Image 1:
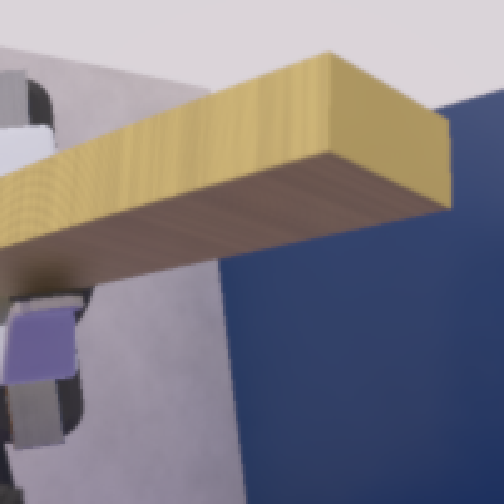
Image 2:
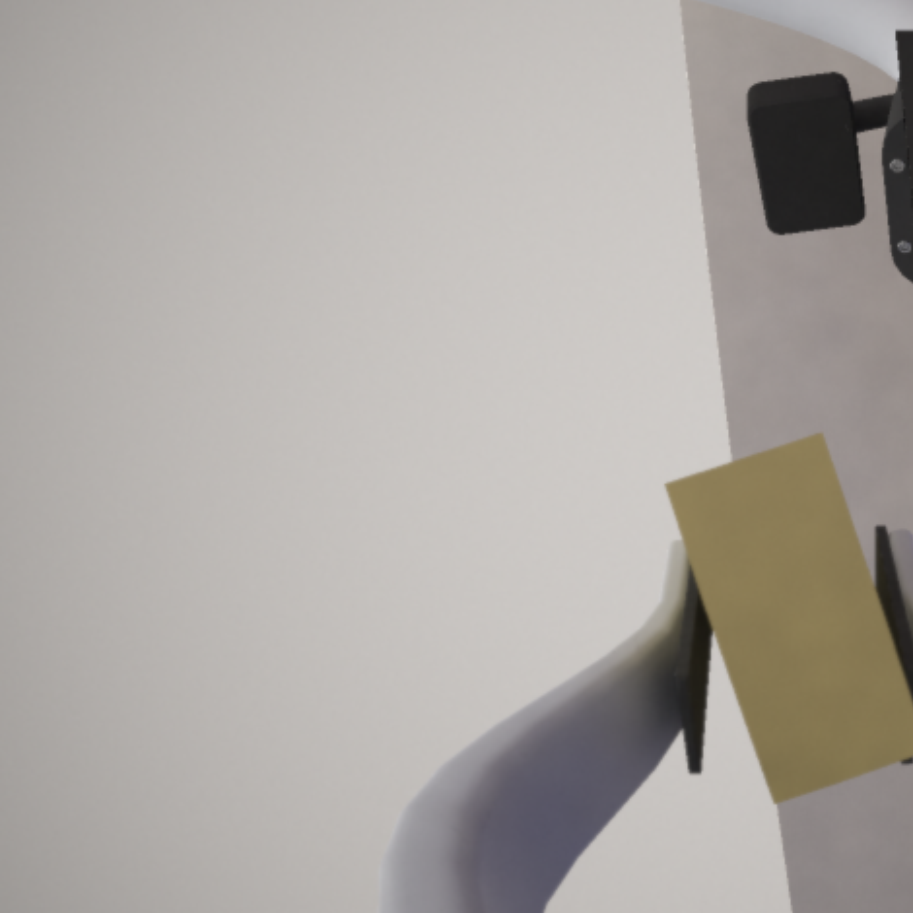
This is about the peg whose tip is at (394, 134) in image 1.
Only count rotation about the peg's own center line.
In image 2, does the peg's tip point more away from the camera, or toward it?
Away
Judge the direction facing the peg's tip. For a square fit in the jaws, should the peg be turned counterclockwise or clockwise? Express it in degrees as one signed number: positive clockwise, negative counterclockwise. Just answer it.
-15.8
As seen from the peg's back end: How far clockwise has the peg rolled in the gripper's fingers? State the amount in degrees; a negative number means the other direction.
-15.8
